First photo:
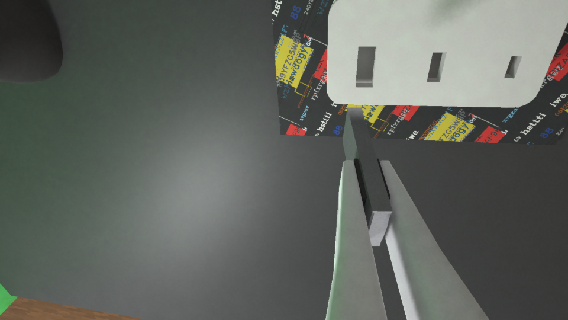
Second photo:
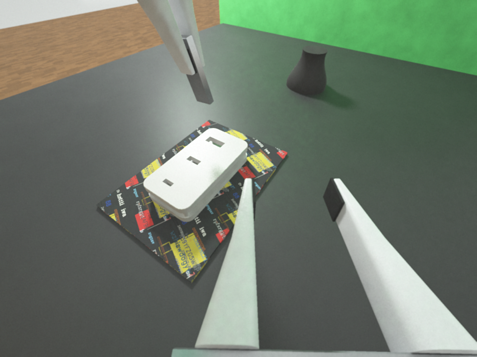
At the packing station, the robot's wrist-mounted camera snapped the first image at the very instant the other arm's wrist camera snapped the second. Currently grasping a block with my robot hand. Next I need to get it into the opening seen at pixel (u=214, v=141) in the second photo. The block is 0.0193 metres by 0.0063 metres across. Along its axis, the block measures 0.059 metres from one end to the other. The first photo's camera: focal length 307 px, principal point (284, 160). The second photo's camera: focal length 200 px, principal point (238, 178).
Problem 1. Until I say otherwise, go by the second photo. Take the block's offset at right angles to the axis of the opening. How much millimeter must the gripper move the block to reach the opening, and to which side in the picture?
5.4 mm to the right
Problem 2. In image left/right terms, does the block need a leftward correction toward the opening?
No
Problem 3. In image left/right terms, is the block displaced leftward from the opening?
Yes
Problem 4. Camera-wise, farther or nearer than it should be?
Farther
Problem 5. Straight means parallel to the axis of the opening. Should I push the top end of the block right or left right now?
Right
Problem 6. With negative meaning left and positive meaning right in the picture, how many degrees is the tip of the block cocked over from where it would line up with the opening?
13°
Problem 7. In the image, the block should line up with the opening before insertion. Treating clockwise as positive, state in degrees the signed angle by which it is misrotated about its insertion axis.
+3°
